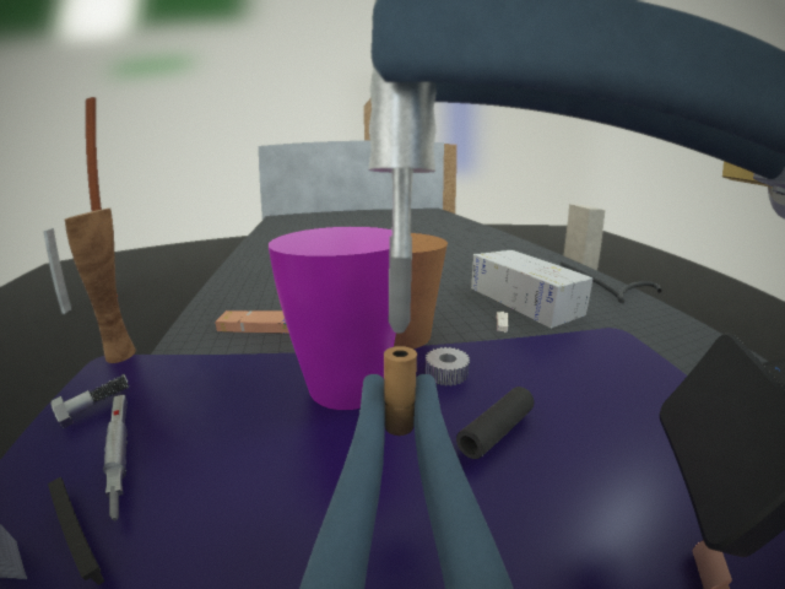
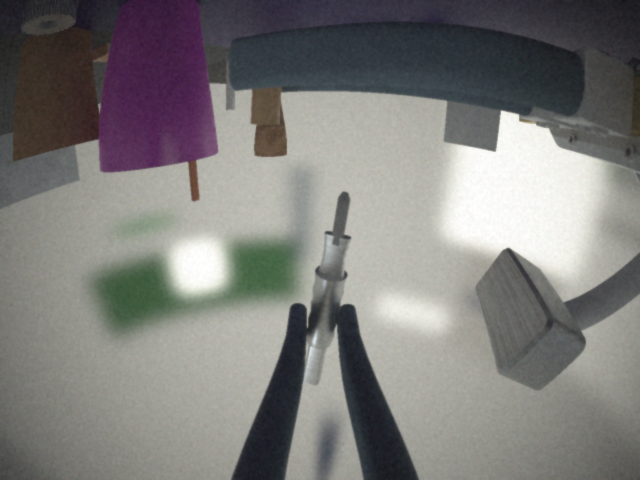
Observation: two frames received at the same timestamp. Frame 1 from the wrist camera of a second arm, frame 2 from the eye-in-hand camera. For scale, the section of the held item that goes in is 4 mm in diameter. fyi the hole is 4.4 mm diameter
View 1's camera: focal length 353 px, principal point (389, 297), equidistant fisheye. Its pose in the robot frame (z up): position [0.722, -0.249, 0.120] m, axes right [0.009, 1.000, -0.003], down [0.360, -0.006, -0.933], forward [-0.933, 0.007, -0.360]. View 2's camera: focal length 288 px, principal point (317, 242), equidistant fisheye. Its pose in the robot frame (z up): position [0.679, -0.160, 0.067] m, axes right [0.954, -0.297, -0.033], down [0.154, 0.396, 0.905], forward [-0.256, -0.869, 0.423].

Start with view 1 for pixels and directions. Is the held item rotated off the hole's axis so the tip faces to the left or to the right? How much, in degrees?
Left, 1°
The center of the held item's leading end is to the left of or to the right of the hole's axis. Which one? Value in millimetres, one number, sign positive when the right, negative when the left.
-0.4
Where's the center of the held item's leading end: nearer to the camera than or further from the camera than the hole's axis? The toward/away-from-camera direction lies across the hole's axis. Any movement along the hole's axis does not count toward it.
Nearer
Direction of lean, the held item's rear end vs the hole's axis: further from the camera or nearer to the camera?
Further
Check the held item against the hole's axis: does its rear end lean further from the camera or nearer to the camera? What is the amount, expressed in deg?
Further, 3°
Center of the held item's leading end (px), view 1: (398, 331)
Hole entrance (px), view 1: (400, 353)
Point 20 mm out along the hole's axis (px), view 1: (401, 285)
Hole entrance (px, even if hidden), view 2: (264, 124)
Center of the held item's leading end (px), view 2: (345, 192)
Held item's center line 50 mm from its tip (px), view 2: (323, 316)
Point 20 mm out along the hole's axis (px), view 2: (262, 183)
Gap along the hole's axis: 19.4 mm
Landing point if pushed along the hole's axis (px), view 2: (351, 131)
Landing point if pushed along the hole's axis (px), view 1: (397, 413)
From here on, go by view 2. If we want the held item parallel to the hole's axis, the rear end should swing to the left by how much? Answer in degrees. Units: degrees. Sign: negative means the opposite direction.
-3
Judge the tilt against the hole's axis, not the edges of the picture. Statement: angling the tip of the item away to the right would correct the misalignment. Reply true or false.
false
